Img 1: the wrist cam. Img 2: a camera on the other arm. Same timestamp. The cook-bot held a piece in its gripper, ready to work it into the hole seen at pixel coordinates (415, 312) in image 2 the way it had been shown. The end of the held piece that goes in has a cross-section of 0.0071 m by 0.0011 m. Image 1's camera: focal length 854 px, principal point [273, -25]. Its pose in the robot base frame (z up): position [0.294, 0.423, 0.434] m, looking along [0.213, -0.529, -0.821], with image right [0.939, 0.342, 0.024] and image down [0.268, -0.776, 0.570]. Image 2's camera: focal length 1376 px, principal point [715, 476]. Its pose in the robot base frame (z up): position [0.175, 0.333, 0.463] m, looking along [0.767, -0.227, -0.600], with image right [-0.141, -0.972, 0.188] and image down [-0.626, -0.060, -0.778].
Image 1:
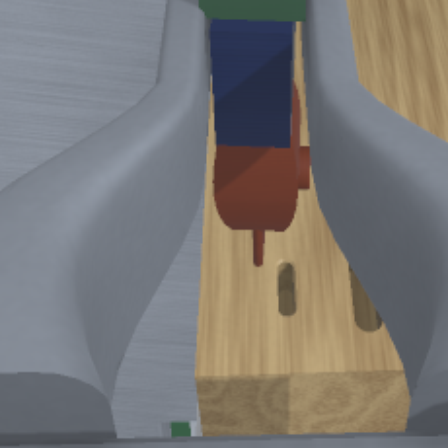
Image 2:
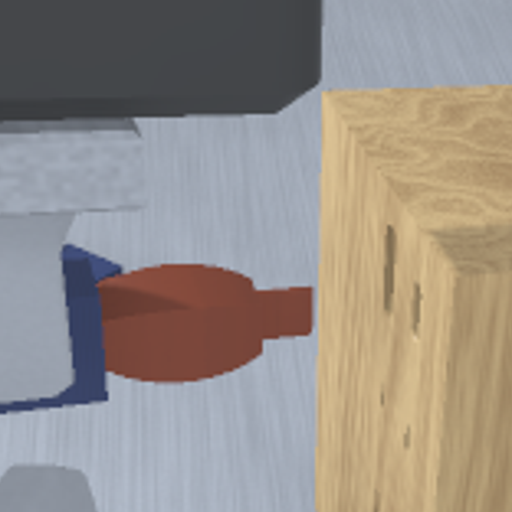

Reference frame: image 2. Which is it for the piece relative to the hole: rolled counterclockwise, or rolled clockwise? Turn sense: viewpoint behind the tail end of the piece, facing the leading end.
clockwise
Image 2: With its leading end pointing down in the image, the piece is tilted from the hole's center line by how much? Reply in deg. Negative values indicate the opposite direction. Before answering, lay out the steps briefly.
Leading end at [312, 310]
20 mm back along its center line: [135, 327]
If it were straight, that would be at [136, 330]
The difference has a component of 2.6 px up in the image
At about 8.85 px/mm, that's 2.6 / 8.85 = 0.3 mm
Its tail end leans asin(0.3 / 20) = 1° that way, so its leading end points down in the image
So: 1
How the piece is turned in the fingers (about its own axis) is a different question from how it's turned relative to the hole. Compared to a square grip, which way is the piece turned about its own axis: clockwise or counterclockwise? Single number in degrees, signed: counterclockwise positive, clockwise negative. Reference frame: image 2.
-4
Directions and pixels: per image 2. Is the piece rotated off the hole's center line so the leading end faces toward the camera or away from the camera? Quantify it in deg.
toward, 1°
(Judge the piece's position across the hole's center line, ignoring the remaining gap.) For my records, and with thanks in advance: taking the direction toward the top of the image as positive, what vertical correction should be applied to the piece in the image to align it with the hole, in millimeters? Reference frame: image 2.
-1.6 mm
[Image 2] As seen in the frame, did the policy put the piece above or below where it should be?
Above
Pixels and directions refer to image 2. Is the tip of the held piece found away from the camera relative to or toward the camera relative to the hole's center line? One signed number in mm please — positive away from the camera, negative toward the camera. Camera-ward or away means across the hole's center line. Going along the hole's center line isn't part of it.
-4.8
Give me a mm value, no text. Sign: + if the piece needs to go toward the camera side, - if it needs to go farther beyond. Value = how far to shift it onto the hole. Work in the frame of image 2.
-4.8
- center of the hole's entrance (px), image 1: [285, 286]
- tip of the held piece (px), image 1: [259, 242]
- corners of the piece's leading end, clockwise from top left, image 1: [257, 218], [266, 218], [262, 267], [252, 267]
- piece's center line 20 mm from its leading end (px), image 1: [258, 120]
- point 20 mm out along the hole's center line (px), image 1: [283, 183]
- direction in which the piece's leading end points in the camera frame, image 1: [0.00, 0.82, 0.57]
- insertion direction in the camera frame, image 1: [0.02, 0.82, 0.57]
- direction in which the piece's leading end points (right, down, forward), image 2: [0.87, -0.15, 0.48]
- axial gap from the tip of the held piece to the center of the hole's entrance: 14.4 mm
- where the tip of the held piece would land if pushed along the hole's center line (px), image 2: [426, 298]
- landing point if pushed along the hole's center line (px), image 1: [263, 314]
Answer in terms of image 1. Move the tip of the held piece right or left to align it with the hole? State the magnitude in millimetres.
right, 3.1 mm
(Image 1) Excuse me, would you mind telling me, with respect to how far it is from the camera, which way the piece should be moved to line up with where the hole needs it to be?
Farther from the camera
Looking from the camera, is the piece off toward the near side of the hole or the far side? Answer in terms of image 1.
Near side
